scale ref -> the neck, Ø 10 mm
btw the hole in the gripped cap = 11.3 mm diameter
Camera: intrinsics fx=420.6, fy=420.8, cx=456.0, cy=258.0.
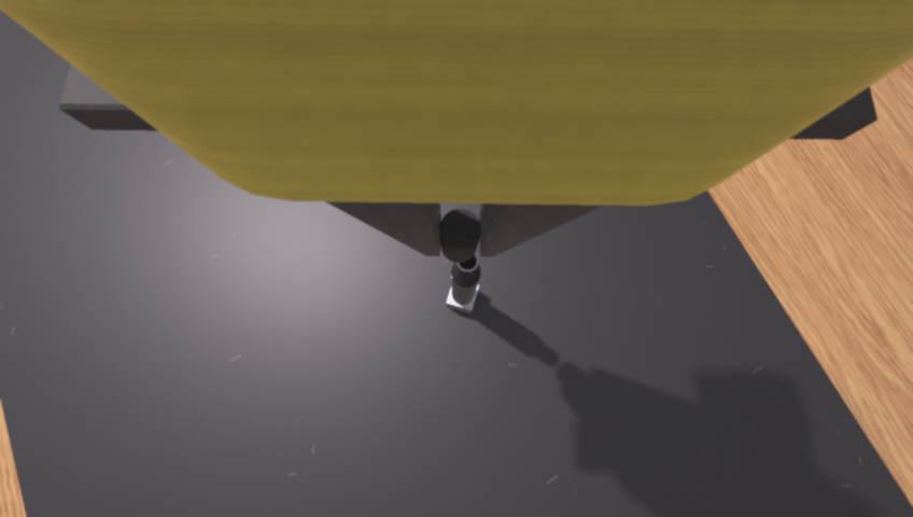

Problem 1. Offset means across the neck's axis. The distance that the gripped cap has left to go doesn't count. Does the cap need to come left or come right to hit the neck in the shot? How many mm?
Right, 4.3 mm
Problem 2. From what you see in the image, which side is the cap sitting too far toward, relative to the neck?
The left
